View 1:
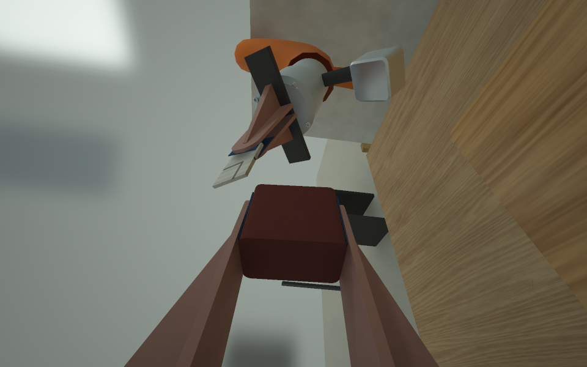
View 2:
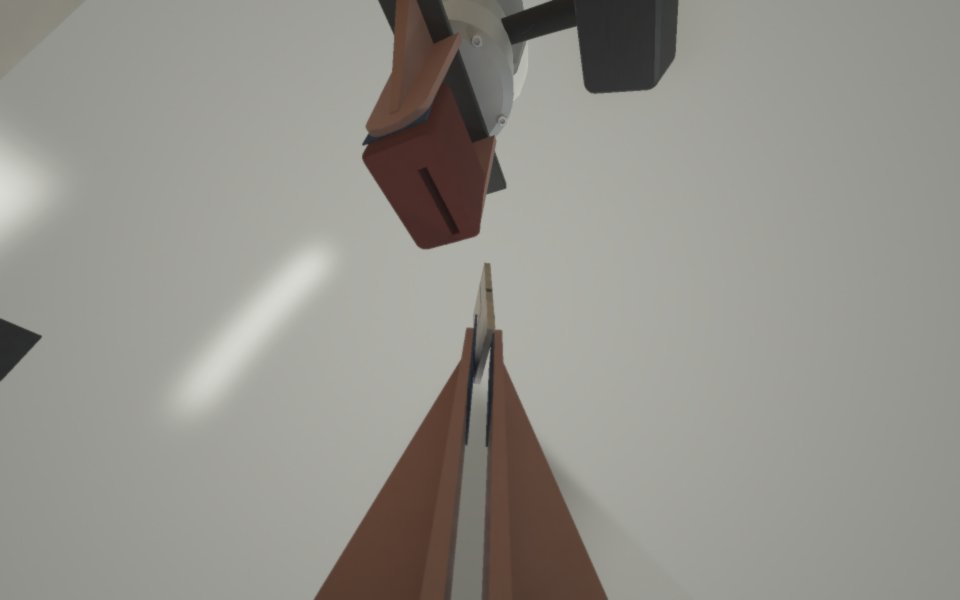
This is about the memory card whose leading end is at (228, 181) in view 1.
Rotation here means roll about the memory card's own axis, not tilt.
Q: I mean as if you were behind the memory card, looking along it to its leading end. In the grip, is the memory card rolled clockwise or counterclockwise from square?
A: clockwise
